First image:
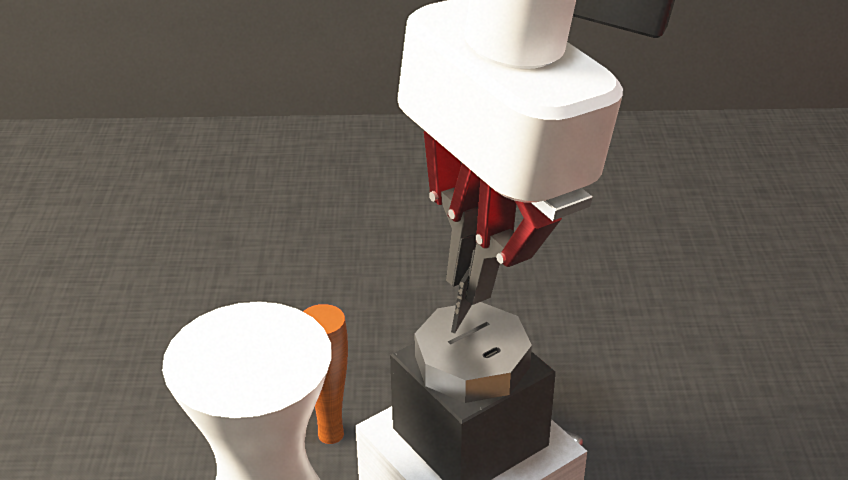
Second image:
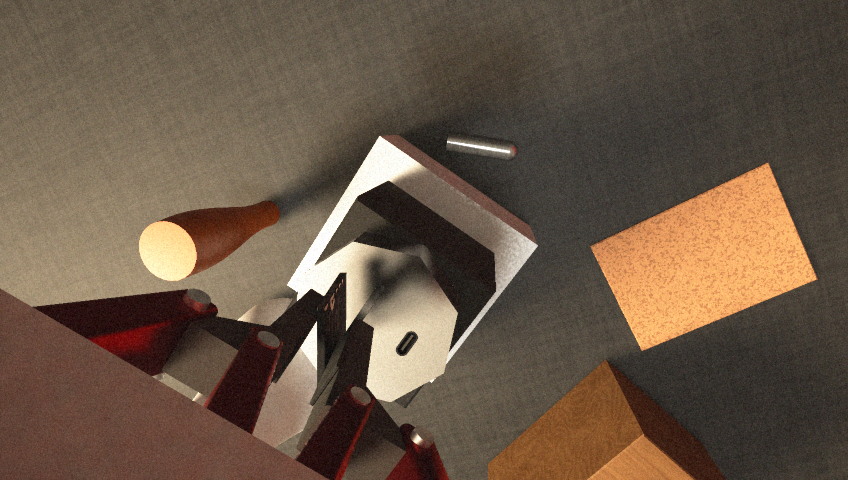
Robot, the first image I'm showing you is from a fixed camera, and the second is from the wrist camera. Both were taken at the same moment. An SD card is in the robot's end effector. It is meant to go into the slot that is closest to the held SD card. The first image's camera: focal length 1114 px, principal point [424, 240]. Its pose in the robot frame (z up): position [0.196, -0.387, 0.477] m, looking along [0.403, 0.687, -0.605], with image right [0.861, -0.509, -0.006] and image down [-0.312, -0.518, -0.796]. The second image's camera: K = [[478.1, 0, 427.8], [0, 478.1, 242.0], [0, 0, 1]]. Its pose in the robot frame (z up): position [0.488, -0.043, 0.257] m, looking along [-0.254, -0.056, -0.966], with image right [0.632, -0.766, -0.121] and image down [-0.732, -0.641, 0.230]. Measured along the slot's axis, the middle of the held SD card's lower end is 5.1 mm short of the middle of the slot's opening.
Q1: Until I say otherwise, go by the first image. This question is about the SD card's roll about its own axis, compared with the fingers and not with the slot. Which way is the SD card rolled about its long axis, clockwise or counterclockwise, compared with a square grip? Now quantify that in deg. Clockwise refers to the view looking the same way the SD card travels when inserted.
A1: 32° counterclockwise
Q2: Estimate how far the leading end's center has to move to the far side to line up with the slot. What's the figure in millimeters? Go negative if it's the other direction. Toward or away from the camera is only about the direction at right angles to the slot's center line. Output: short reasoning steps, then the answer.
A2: The first image: leading end at [461, 318], slot at [468, 332]
The second image: leading end at [343, 308], slot at [362, 313]
Let g be the gap along the axis, d the offset away from the first image's camera, and s the offset to the right in the first image
s ≈ -3.7 mm
In the first image it looks 6.9 mm out along the axis: 0.74 g + 0.67 d = 6.9
In the second image it looks 2.1 mm out along the axis: 0.44 g - 0.57 d - 0.7 s = 2.1
Solving: g = 5.0 mm, d = 4.7 mm
Answer: -4.7
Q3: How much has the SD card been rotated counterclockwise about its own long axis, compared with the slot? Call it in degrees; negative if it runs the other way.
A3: +31
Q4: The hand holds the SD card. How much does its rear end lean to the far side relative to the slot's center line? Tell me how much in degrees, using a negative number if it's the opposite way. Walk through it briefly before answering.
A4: If it were straight, the SD card would be seen about 49° from end-on
It's seen about 48° from end-on
Its rear end leans 49 - 48 = 1° to the near side, so its leading end points to the far side
Answer: -1
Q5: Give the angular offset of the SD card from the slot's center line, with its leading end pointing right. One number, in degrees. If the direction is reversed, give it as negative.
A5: -7
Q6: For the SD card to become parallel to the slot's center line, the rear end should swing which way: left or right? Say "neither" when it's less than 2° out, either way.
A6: Left
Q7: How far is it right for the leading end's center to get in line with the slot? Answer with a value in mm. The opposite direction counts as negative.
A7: +3.7
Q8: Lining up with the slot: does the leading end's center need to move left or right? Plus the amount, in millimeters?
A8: 3.7 mm right
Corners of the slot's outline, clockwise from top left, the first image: [447, 341], [486, 321], [490, 324], [450, 344]
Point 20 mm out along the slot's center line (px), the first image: [469, 301]
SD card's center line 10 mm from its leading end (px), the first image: [464, 303]
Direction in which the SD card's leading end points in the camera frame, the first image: [-0.12, 0.78, 0.62]
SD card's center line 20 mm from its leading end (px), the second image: [330, 333]
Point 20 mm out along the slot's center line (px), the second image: [344, 339]
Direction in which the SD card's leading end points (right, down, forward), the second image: [0.00, -0.21, 0.98]
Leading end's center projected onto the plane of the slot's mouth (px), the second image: [347, 303]
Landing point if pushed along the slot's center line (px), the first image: [461, 326]
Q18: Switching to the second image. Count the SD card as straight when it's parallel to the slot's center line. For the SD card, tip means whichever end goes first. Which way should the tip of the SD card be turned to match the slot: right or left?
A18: Right
